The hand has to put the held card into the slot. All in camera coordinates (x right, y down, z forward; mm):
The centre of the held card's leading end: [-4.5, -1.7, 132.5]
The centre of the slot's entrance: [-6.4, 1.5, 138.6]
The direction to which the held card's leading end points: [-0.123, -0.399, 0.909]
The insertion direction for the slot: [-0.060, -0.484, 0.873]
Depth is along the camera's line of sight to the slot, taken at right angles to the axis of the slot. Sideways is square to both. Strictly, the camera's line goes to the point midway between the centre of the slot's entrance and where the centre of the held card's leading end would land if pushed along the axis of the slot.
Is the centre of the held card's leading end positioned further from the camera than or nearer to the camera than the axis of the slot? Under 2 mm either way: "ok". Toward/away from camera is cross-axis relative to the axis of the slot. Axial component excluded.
Nearer

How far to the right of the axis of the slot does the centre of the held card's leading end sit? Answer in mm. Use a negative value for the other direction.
+1.8

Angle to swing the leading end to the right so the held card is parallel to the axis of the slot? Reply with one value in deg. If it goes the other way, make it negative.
+4

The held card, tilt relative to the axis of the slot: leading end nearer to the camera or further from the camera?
Further
